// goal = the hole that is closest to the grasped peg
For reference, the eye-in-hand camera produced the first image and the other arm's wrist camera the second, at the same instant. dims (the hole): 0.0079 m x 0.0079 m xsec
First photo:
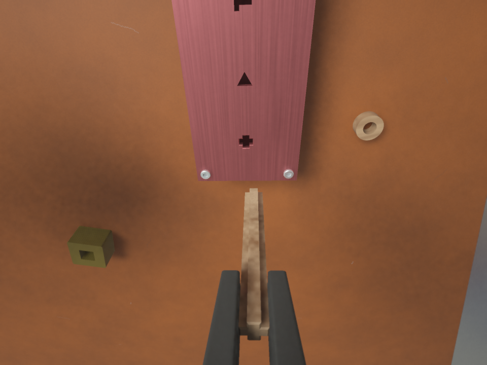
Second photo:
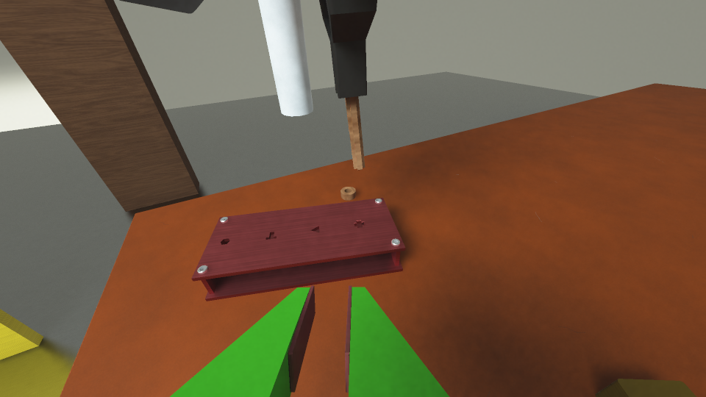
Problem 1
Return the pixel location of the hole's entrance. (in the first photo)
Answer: [245, 142]

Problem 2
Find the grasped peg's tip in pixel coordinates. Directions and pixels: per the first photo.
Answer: [253, 195]

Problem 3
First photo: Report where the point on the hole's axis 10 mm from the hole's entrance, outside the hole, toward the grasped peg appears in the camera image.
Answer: [245, 150]

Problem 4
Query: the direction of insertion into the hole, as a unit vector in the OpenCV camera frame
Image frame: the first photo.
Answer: [0.03, -0.58, 0.82]

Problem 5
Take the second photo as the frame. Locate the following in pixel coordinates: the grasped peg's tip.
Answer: [359, 167]

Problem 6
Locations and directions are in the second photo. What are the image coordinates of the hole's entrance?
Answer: [359, 223]

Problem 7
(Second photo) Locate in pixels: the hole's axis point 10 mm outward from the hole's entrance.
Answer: [359, 214]

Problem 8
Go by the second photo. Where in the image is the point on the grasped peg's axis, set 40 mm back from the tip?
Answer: [352, 108]

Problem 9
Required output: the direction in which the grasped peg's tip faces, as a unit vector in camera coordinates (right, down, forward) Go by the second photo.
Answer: [0.11, 0.80, 0.58]

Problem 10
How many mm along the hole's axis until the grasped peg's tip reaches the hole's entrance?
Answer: 48 mm

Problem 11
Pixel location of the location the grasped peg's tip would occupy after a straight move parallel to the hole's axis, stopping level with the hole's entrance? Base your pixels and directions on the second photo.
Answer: [360, 220]

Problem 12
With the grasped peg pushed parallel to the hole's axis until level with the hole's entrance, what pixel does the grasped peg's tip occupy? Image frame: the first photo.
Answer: [253, 144]

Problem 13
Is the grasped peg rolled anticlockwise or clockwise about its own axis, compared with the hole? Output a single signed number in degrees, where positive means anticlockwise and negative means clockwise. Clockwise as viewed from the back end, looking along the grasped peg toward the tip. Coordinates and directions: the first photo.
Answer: 0

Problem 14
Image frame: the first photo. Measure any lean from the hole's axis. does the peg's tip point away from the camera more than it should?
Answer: yes
